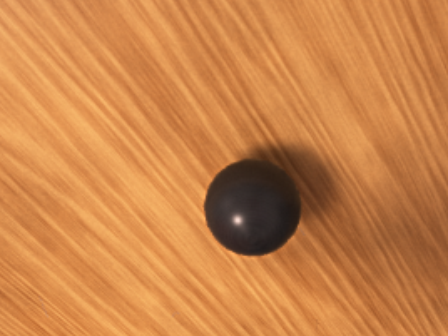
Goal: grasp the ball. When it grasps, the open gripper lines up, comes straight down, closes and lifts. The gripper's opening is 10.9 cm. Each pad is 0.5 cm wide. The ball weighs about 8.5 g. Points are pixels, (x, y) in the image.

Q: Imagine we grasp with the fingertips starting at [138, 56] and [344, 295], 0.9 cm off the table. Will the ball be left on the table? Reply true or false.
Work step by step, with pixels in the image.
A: Way in: clear.
The fingers overlap it by 2.1 cm from their tips.
Width at the pads: 2.9 cm
Once gripped, the pads press on it head-on.
Weight: about 8.5 g
Center of mass: [252, 207], 0.2 cm horizontally from the middle of where it's gripped
The pads can hold that.
Answer: false
